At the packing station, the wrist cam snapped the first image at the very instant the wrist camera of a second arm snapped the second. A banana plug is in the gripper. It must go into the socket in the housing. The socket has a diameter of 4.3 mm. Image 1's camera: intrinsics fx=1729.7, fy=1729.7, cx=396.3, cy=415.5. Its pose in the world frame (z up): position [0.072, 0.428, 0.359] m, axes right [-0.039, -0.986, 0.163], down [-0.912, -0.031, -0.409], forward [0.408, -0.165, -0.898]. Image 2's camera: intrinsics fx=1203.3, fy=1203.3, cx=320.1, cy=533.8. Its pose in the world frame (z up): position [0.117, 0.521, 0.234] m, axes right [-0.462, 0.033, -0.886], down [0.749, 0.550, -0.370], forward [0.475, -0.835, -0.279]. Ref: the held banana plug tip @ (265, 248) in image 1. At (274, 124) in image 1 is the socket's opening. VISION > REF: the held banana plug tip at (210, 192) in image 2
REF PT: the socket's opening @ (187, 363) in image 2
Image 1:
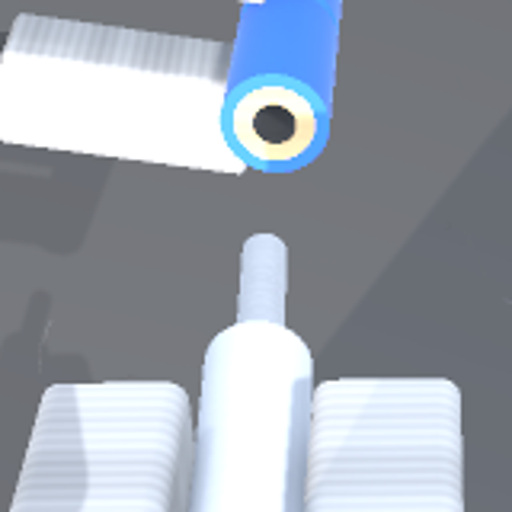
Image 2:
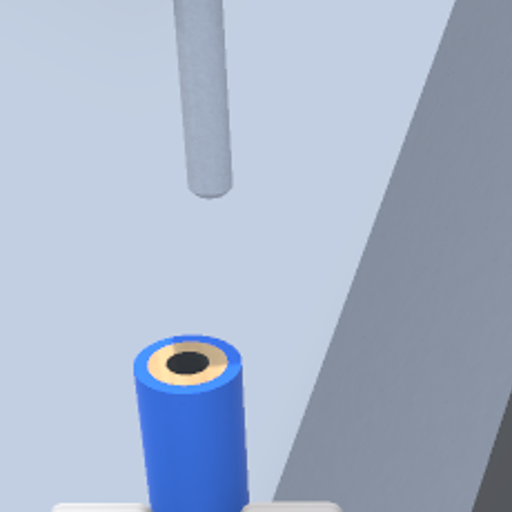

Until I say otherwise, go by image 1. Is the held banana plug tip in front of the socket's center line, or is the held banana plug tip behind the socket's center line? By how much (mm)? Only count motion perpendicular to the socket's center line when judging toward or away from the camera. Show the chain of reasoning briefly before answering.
Image 1: leading end at (265, 248), socket at (274, 124)
Image 2: leading end at (210, 192), socket at (187, 363)
Let g be the gap along the axis, d the offset away from image 1's camera, and s the offset to the right in image 1
s ≈ 0.8 mm
In image 1 it looks 11.1 mm out along the axis: 0.47 g + 0.88 d = 11.1
In image 2 it looks 14.9 mm out along the axis: 0.85 g - 0.08 d + 0.53 s = 14.9
Solving: g = 17.3 mm, d = 3.3 mm
=> behind, 3.3 mm

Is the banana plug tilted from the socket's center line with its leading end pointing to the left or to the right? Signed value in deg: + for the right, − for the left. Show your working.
Leading end at (265, 248)
30 mm back along its center line: (252, 457)
If it were straight, that would be at (235, 457)
The difference has a component of 17.3 px to the right
At about 13.18 px/mm, that's 17.3 / 13.18 = 1.3 mm
Its rear end leans asin(1.3 / 30) = 2° that way, so its leading end points to the left
=> -2
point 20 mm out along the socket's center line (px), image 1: (258, 231)
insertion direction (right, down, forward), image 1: [0.01, -0.61, 0.80]
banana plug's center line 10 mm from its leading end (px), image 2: (203, 77)
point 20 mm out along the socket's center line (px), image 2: (170, 168)
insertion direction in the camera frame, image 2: [0.00, 0.76, 0.65]
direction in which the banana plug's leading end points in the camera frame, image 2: [0.01, 0.79, 0.62]
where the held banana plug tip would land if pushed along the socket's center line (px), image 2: (221, 359)
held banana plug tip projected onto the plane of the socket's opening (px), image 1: (278, 155)
